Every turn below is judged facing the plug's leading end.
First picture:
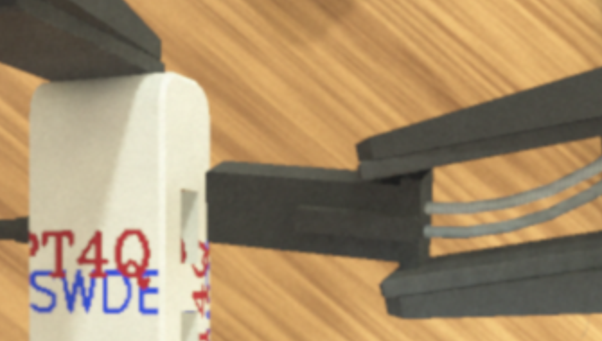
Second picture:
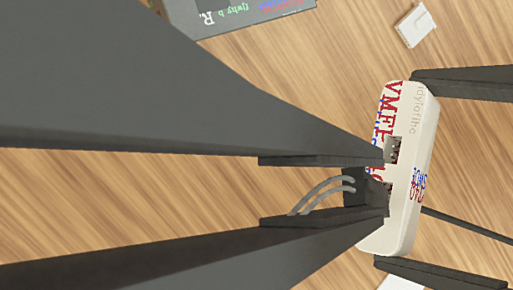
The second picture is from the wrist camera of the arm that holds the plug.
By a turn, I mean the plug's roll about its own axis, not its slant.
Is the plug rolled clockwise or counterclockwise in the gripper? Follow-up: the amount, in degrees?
8 deg clockwise
